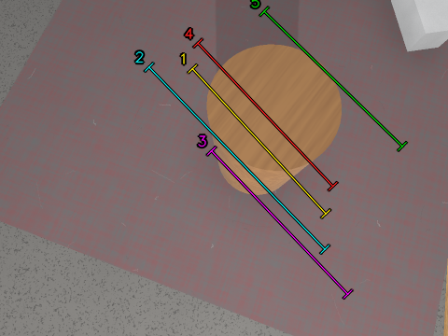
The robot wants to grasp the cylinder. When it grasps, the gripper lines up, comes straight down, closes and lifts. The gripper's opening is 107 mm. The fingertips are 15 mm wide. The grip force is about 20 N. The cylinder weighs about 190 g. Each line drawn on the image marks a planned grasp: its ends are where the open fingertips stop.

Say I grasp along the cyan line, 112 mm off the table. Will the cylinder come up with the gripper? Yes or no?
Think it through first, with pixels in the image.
Open fingertips: [149, 67] and [324, 249]
Way in: clear.
Between the pads: nothing. They close 6 mm short of it.
Answer: No
